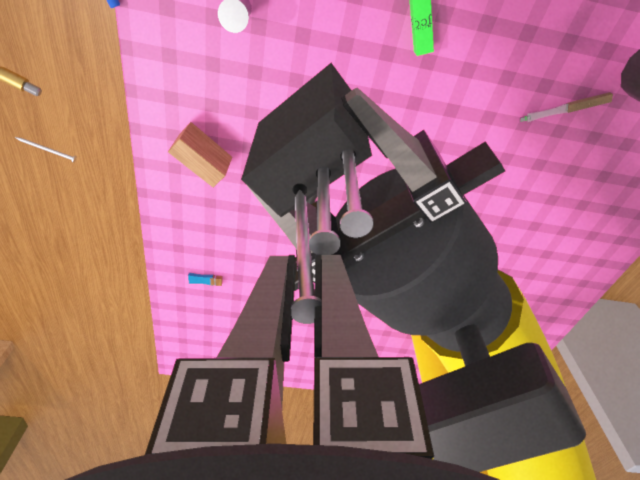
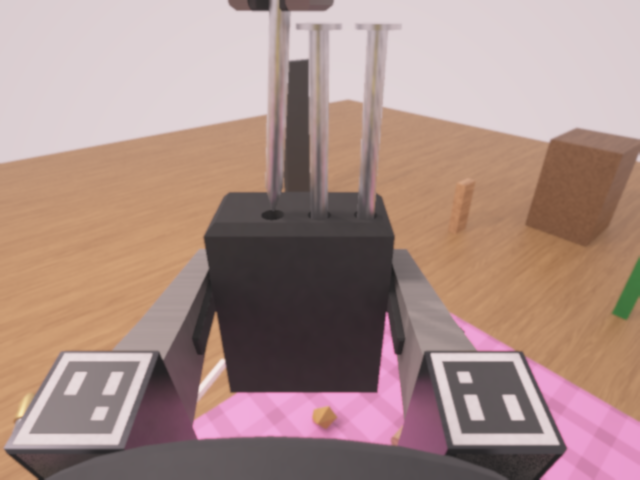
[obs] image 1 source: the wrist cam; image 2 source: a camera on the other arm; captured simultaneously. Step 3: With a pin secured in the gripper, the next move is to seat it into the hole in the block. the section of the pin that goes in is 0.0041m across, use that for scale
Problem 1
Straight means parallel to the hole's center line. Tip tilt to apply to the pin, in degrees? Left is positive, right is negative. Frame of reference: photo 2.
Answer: -5°
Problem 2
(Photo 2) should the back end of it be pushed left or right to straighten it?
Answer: left
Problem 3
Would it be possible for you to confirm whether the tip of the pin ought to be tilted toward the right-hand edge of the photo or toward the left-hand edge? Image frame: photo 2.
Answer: It ought to be tilted toward the right-hand edge.
